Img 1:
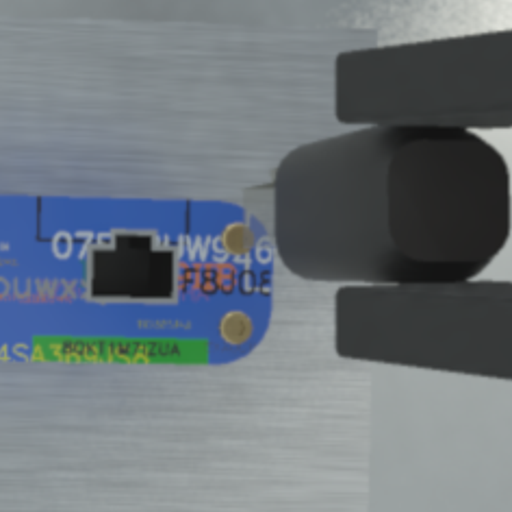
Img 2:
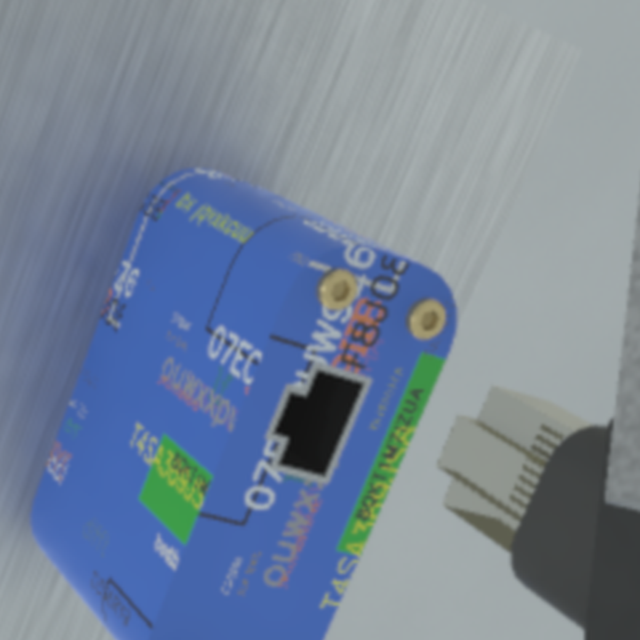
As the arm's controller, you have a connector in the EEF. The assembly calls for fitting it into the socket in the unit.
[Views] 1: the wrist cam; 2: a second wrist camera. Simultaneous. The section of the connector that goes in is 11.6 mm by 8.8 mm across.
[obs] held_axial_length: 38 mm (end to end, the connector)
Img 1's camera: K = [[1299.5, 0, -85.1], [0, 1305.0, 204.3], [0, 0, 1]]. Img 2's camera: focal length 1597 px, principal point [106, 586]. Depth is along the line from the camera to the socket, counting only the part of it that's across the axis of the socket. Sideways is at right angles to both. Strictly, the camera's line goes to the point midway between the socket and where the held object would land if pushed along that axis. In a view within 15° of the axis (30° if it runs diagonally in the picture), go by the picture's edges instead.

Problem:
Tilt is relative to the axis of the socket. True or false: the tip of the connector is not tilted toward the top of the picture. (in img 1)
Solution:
True
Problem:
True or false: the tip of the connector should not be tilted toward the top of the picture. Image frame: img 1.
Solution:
False
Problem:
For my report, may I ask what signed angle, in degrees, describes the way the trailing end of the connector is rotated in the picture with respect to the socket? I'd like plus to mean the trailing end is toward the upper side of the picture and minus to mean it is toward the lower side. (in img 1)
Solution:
+2°
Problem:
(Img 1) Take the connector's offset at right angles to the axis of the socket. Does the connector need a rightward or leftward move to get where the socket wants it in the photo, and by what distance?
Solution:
Leftward, 9.7 mm
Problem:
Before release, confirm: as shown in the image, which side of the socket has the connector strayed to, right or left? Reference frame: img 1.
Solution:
Right
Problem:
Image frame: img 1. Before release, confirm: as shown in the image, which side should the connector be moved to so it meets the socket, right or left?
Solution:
Left
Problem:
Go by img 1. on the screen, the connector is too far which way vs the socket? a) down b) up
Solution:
b
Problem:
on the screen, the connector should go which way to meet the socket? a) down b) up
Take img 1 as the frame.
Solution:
a
